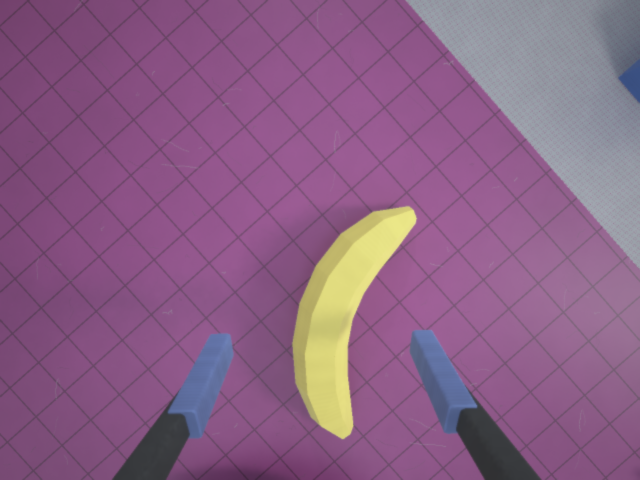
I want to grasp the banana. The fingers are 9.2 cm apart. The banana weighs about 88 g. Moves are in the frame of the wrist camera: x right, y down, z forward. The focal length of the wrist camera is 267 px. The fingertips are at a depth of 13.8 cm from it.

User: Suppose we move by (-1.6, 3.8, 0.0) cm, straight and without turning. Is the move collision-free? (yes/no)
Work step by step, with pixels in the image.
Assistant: Path of the gripper's tip: (321, 343) to (290, 416)
Height above the table: 4.2 cm to 4.2 cm
Nothing is in the way.
Answer: yes
